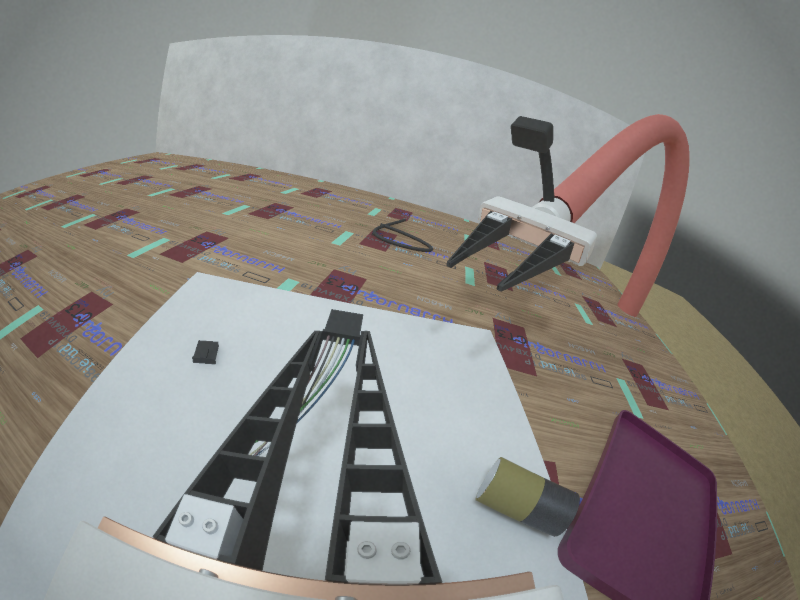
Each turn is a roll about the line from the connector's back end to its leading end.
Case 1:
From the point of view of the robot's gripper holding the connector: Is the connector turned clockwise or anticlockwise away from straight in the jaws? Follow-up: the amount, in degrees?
Clockwise, 11°
